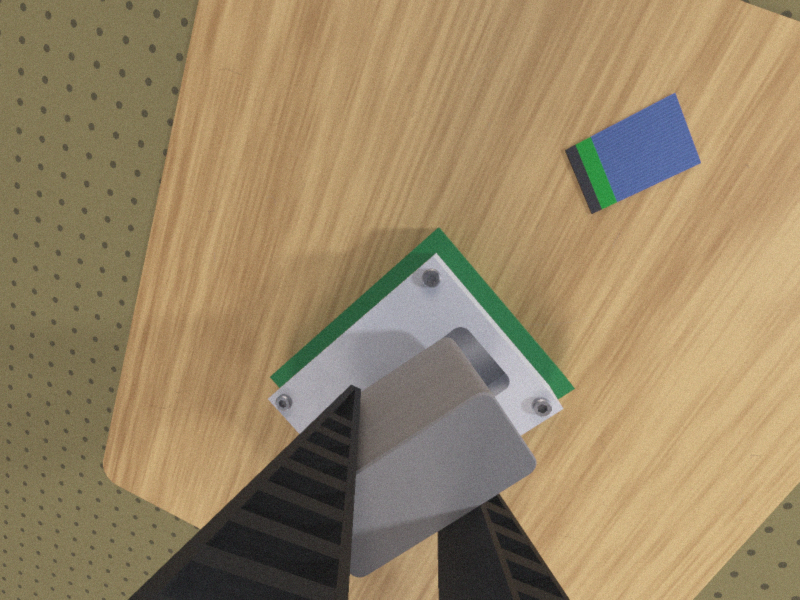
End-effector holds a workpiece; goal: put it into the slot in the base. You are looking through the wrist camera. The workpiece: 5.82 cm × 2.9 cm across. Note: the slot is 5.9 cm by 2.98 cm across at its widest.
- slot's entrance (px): (427, 397)
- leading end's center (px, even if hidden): (402, 408)
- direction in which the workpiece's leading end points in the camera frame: [-0.10, -0.25, 0.96]
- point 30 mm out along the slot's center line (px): (419, 445)
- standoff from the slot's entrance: 11 mm
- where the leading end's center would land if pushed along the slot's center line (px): (406, 394)
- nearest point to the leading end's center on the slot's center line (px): (424, 412)
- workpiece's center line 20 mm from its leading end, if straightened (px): (391, 442)

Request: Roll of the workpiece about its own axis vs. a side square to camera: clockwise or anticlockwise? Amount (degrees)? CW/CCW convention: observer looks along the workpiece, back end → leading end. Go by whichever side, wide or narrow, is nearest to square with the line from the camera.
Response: 24 deg anticlockwise

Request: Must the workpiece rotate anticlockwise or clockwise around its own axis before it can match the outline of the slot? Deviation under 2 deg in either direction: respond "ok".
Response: anticlockwise

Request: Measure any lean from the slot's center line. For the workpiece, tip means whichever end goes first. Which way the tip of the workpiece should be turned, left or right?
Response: It should be turned to the right.

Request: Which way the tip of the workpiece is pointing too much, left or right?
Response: It points too much to the left.

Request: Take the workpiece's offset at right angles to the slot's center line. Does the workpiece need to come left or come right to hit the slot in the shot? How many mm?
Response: Right, 8 mm

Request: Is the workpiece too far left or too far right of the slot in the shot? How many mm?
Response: Left, 8 mm

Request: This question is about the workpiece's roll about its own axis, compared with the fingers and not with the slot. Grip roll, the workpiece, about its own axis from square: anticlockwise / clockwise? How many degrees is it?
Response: 24 deg clockwise
